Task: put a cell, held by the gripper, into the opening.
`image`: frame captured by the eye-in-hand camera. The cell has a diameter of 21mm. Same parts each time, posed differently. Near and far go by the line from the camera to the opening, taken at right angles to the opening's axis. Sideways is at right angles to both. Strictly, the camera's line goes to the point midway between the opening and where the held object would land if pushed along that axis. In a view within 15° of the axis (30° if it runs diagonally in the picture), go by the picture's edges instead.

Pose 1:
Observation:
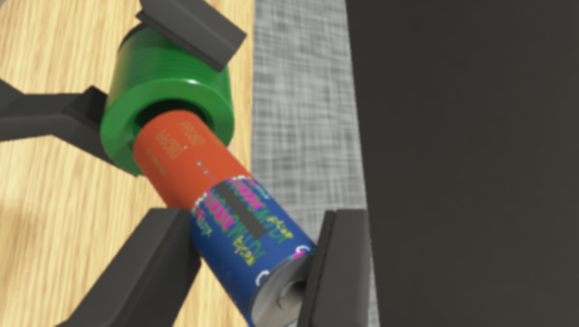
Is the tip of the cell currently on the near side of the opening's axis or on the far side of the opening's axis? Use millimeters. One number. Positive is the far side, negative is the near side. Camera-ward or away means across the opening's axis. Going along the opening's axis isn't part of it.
0
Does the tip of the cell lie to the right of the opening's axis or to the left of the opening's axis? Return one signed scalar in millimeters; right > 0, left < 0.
0
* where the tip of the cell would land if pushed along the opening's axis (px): [170, 131]

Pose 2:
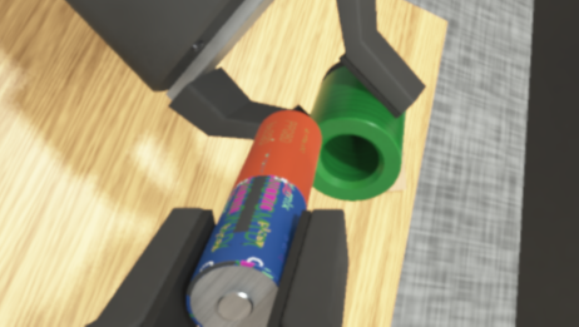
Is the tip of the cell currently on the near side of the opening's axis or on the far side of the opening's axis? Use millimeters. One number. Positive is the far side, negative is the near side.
-12
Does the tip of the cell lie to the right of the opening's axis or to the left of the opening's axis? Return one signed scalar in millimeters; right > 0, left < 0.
-22
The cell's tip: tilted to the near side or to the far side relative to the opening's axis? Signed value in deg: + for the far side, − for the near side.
+9
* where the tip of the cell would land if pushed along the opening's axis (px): [296, 120]

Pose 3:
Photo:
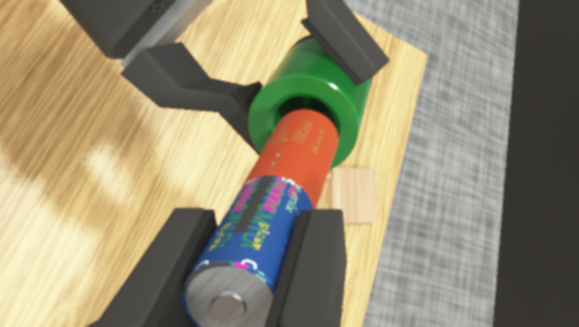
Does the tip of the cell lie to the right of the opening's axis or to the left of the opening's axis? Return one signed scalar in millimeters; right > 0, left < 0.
+3
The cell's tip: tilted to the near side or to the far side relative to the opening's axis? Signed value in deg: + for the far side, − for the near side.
0
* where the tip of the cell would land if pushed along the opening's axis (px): [311, 127]

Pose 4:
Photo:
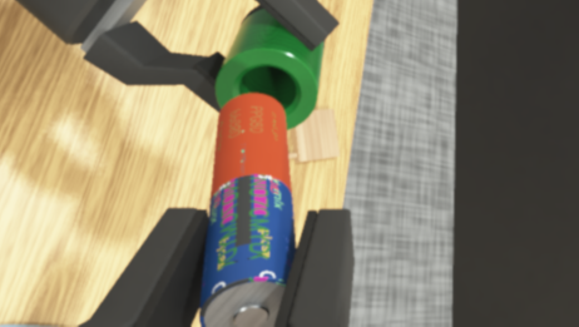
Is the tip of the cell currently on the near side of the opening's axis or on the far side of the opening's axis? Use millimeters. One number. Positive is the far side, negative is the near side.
-9
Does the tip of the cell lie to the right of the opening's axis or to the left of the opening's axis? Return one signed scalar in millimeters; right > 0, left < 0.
-2
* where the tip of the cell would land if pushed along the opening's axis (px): [266, 70]

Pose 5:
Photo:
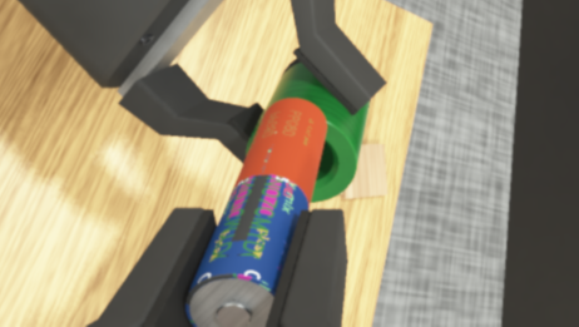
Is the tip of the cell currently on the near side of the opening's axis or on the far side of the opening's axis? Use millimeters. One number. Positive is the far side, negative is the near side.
-15
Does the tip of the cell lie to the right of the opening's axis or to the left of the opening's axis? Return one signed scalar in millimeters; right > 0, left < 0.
-6
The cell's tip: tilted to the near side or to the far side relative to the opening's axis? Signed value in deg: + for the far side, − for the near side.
+2
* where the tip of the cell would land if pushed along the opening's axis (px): [296, 122]

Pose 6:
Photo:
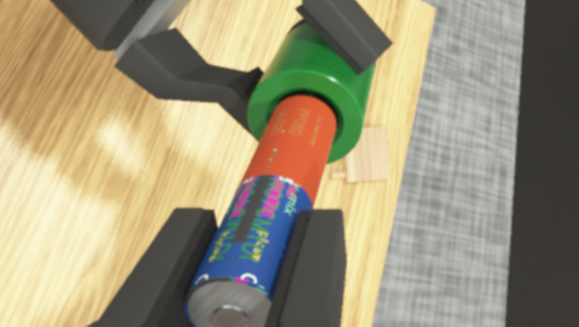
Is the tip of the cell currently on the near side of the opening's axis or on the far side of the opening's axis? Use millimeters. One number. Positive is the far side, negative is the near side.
0
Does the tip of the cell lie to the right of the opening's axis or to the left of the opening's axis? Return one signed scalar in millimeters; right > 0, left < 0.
0
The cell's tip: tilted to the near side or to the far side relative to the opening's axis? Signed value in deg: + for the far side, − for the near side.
0
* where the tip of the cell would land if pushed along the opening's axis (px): [305, 121]
